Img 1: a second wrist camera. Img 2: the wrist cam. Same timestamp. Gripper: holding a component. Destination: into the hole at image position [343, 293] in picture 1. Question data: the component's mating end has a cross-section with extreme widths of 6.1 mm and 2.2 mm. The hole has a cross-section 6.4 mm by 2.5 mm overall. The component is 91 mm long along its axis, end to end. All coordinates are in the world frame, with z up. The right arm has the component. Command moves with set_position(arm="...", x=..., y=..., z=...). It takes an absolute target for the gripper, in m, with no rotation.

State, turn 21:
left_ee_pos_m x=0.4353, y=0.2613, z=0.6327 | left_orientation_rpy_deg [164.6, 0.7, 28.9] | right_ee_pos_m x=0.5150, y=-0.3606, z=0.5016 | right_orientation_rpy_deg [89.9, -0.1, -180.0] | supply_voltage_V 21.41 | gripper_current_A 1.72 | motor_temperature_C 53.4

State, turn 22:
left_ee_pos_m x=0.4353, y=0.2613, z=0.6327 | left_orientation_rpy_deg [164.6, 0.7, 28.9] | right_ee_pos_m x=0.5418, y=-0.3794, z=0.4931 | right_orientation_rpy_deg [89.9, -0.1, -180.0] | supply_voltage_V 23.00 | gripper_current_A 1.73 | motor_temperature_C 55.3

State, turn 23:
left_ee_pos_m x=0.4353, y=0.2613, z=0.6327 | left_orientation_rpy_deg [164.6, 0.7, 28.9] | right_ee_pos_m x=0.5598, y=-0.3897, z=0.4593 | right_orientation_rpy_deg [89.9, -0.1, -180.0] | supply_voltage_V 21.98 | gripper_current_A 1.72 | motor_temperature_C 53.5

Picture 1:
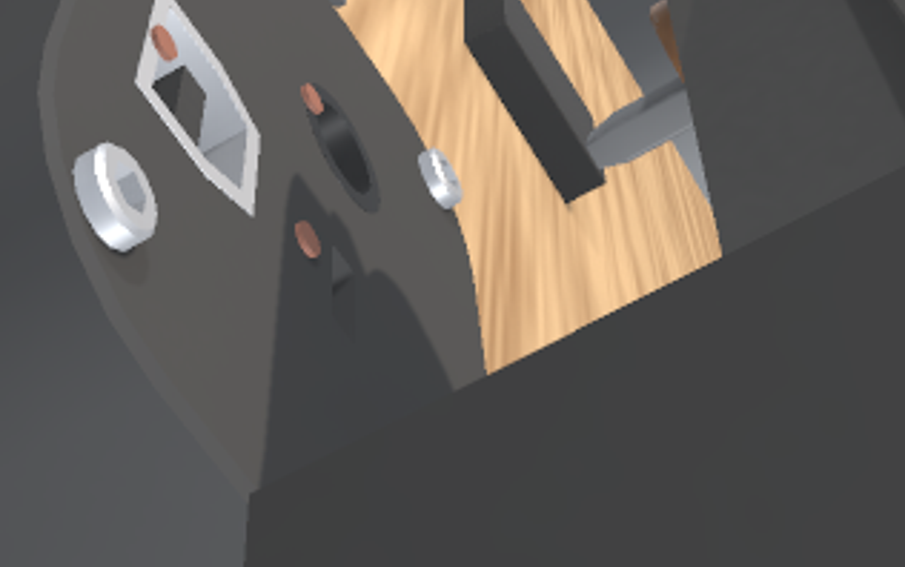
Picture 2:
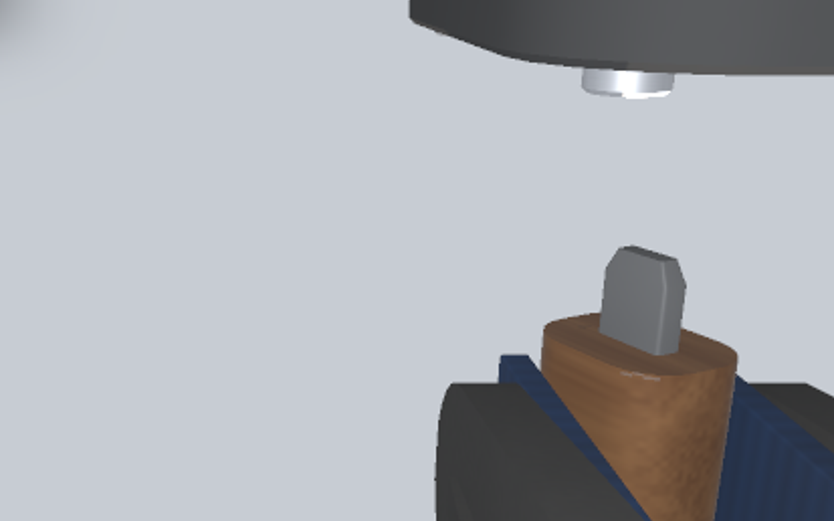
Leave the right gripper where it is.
set_position(arm="right", x=0.5598, y=-0.3897, z=0.4593)
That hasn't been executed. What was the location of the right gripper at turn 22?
x=0.5418, y=-0.3794, z=0.4931
